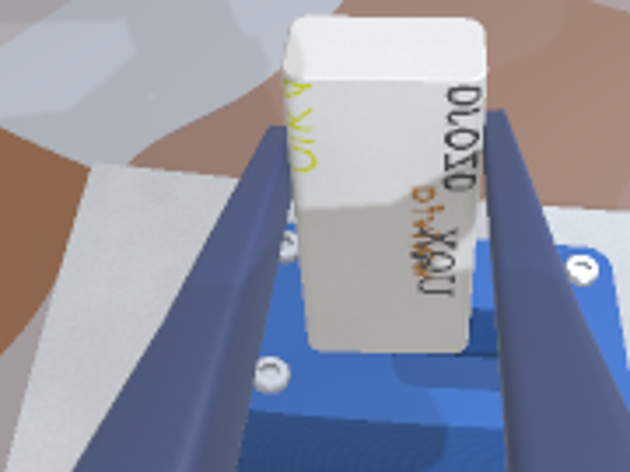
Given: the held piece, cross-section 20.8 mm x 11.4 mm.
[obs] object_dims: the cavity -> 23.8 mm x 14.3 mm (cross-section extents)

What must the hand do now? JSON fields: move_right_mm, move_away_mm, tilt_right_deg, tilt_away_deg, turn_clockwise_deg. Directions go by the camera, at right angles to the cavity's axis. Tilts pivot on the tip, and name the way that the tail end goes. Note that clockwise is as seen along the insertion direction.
{"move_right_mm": 12.5, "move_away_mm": 5.9, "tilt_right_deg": 8, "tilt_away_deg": -3, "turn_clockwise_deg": -1}
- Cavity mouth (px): [474, 347]
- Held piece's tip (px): [388, 320]
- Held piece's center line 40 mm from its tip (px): [385, 78]
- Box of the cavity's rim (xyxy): [392, 304, 557, 392]
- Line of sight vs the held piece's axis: 39.3°
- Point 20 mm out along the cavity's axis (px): [502, 263]
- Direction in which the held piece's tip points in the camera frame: [-0.01, 0.81, 0.59]
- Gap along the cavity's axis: 9.7 mm
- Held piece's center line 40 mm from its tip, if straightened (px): [432, 98]
